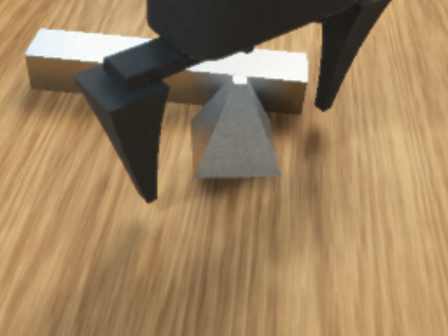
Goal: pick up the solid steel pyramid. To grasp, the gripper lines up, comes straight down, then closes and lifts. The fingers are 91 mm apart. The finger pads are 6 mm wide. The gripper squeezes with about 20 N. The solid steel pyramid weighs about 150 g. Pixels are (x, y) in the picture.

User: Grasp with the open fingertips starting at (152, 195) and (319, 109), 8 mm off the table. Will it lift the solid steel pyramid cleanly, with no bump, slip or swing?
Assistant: No
